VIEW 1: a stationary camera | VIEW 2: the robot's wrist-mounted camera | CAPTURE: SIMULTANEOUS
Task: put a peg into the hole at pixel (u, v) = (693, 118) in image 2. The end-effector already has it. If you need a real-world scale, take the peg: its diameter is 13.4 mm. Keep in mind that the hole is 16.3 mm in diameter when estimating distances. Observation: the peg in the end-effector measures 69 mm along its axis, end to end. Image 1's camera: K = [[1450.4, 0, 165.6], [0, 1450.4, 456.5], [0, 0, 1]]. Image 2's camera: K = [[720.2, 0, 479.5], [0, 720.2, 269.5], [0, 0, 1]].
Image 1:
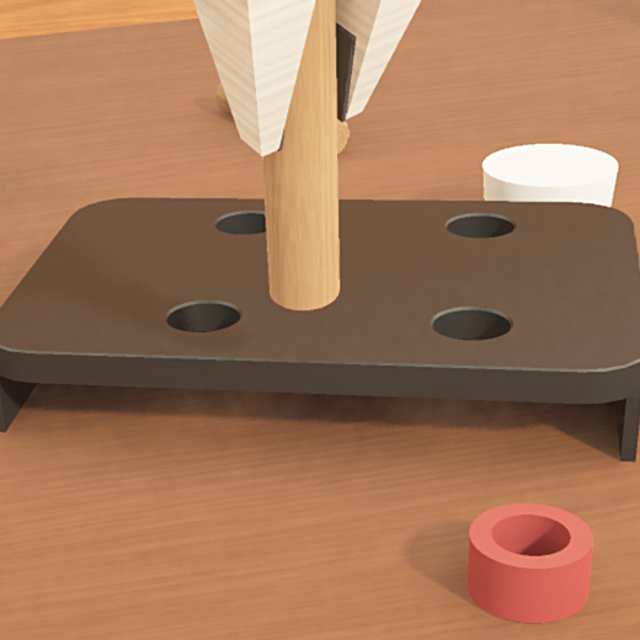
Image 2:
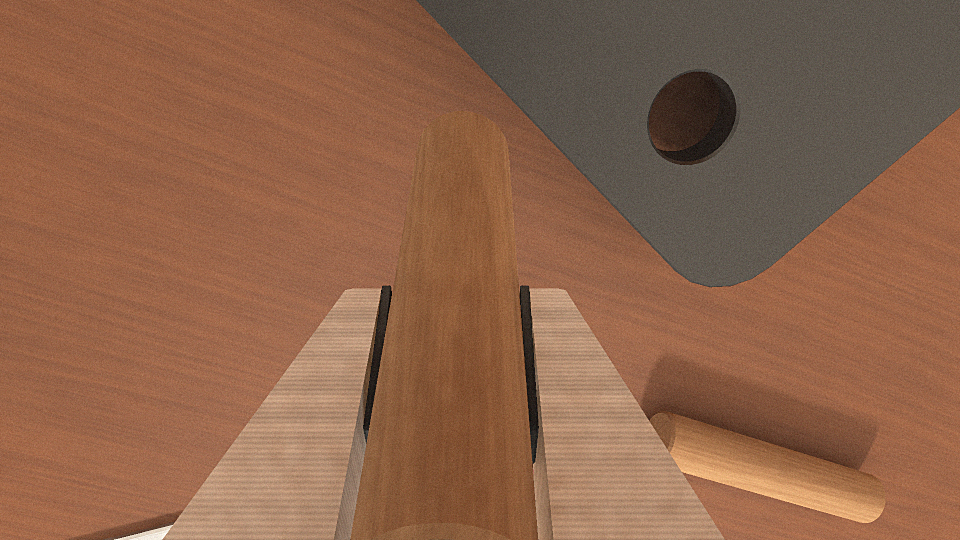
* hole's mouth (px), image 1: [471, 323]
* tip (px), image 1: [304, 292]
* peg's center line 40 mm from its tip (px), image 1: [298, 104]
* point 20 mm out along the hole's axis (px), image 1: [475, 234]
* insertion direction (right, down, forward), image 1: [0.07, 0.87, 0.49]
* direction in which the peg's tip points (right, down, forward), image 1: [0.09, 0.75, 0.66]
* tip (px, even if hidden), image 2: [462, 152]
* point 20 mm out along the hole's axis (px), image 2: [745, 148]
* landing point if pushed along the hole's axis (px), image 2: [449, 120]
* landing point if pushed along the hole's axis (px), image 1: [306, 382]
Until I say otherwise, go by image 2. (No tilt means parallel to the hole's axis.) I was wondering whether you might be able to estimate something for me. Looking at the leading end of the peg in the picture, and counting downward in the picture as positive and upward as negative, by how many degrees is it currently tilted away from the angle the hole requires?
-9°
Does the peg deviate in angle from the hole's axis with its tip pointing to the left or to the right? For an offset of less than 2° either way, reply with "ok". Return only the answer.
right
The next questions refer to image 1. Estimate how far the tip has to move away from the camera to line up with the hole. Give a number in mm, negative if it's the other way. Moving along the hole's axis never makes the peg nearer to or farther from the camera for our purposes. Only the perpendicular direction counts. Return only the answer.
28
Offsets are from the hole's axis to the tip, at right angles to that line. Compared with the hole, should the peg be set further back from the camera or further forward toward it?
Further back
